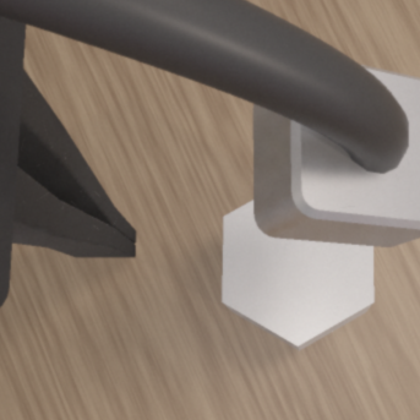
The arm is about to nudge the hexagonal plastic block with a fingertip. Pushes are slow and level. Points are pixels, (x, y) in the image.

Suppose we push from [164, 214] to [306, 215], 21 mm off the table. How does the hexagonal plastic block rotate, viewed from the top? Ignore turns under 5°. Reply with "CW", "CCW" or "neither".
CW
